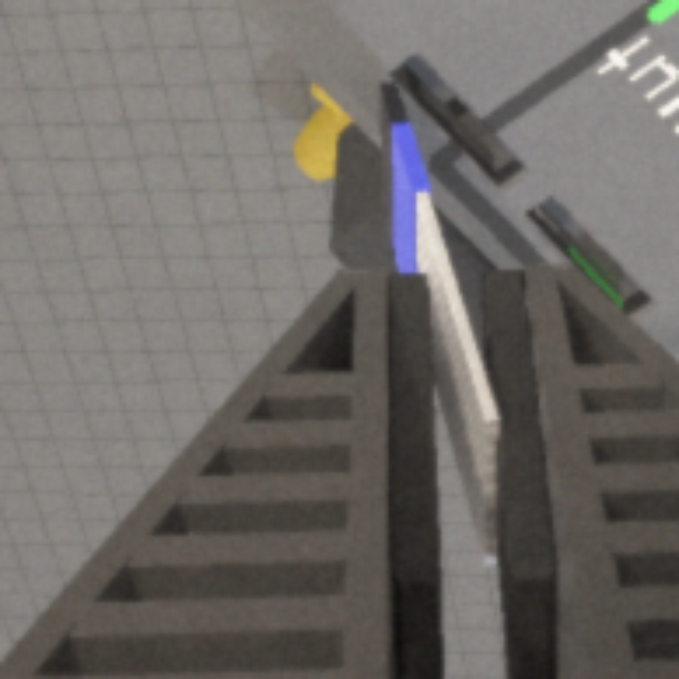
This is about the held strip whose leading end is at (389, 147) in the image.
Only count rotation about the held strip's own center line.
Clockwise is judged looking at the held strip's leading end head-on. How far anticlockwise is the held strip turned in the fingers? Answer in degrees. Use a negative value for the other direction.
1
